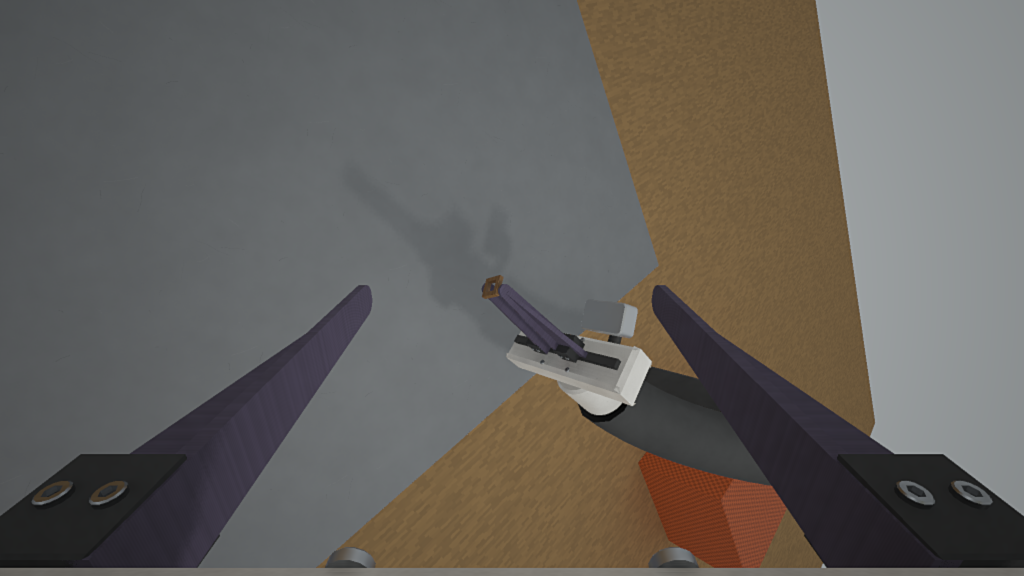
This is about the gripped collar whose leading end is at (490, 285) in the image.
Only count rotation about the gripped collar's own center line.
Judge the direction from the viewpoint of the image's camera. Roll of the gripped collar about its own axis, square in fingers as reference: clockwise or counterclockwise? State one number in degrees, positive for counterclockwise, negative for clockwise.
+15

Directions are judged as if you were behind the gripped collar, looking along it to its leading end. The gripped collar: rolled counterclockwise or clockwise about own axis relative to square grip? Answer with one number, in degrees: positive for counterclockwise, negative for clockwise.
-15
